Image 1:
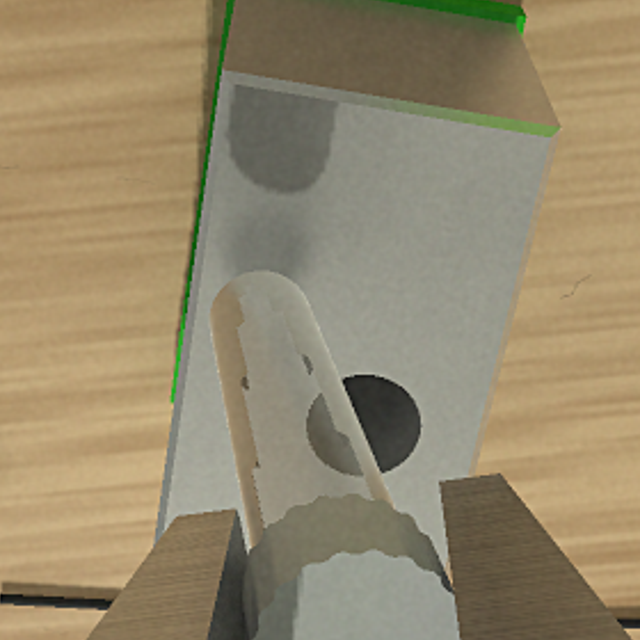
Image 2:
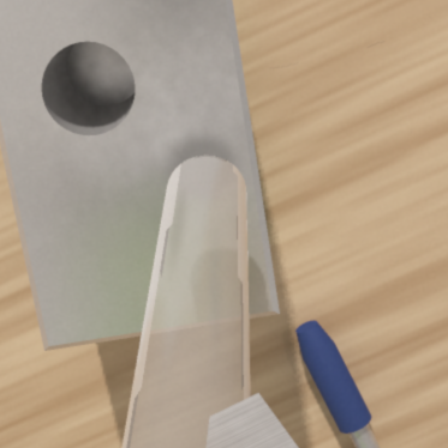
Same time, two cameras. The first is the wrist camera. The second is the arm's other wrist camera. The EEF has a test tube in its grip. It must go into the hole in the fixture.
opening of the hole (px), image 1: (363, 426)
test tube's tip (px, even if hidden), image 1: (259, 318)
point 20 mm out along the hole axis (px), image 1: (367, 498)
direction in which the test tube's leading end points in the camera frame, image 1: [-0.12, -0.34, 0.93]
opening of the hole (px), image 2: (88, 89)
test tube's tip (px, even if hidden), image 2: (206, 190)
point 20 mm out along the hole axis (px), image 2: (77, 103)
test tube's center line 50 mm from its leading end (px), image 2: (194, 347)
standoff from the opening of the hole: 11.0 mm
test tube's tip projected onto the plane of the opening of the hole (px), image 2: (204, 177)
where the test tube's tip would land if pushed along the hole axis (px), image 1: (262, 285)
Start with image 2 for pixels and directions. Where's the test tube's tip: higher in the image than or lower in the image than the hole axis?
lower
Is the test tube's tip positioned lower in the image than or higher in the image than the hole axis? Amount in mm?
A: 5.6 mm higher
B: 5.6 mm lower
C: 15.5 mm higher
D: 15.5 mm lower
D
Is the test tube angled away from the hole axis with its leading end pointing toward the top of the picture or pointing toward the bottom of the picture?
up
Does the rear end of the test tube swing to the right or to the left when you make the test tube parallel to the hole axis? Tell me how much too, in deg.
right, 3°
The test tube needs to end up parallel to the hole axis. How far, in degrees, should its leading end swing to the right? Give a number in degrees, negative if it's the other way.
-3
